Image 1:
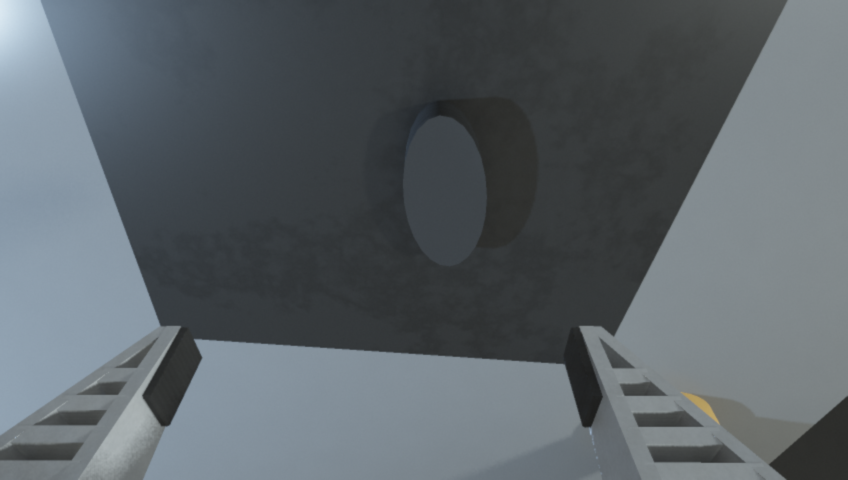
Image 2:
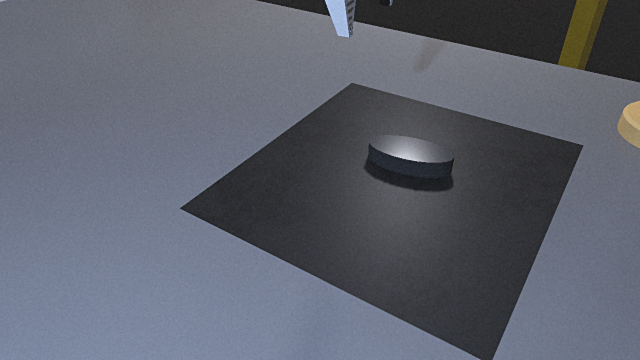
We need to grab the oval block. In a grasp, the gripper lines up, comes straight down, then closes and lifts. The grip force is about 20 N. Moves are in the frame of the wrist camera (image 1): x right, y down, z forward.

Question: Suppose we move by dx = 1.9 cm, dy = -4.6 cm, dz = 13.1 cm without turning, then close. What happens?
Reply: It's held firmly, and lifts cleanly.
